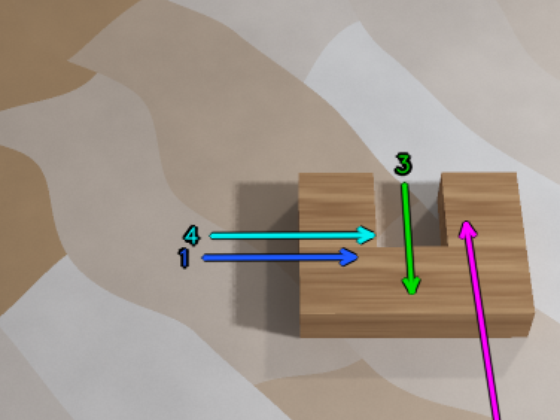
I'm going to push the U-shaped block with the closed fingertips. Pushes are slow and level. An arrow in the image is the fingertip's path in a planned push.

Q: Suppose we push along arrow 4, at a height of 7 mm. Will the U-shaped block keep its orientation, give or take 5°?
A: No.
